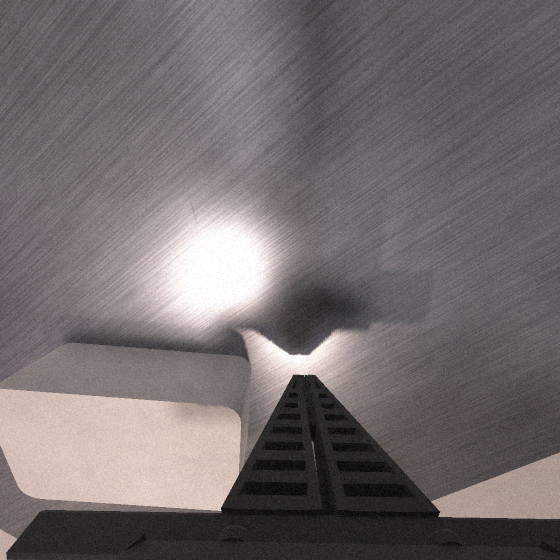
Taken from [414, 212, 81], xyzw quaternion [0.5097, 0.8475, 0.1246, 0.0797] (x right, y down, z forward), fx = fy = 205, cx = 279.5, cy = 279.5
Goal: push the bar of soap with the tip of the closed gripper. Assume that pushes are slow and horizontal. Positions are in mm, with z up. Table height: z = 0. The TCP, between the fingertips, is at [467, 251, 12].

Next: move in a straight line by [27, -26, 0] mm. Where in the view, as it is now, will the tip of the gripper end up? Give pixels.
[219, 402]

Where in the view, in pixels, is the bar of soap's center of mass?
[143, 423]

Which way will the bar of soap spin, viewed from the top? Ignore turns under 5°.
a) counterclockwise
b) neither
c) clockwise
b

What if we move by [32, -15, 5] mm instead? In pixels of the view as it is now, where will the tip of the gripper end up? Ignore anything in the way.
[236, 431]

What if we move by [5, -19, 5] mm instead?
[255, 380]
